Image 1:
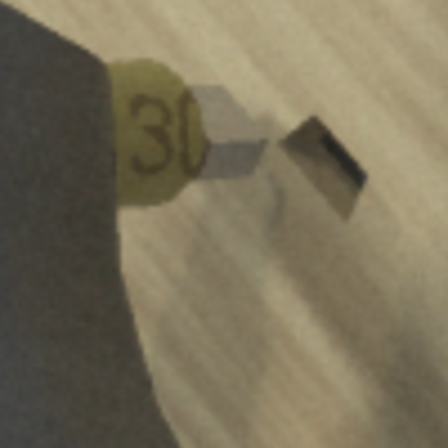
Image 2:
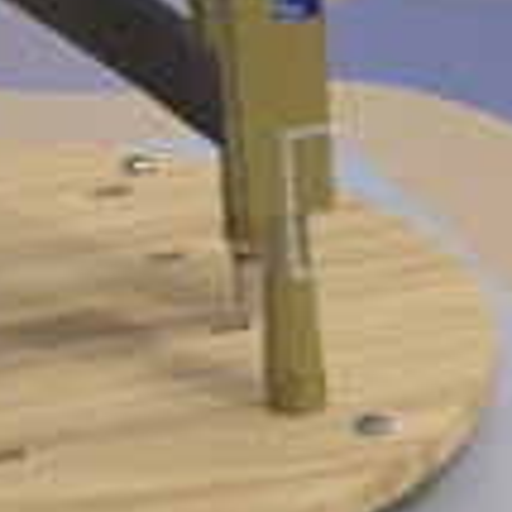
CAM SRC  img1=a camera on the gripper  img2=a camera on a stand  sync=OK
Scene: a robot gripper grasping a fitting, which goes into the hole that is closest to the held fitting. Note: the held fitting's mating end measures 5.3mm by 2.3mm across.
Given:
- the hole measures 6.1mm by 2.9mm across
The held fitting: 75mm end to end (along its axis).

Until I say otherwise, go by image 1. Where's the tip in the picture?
[236, 126]
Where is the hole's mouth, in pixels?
[326, 163]
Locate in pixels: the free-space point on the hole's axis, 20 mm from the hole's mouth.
[102, 179]
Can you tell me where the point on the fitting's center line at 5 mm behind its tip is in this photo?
[180, 130]
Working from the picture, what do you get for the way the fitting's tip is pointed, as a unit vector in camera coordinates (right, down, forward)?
[0.62, 0.11, 0.78]
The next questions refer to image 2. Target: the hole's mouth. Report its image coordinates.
[229, 328]
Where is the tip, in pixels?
[256, 298]
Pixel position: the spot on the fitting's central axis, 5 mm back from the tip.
[254, 259]
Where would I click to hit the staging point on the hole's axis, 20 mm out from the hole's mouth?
[217, 170]
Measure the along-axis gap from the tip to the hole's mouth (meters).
0.0026
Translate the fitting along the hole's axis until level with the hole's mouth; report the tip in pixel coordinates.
[258, 318]
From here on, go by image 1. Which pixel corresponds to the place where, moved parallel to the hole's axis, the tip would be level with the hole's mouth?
[263, 125]
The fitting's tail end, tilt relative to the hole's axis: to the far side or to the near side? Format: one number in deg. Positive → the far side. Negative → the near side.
2
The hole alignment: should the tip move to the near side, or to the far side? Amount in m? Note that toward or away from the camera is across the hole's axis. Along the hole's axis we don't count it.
0.0039 m to the near side
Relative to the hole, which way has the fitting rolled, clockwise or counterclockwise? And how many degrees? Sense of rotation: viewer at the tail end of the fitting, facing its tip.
0°
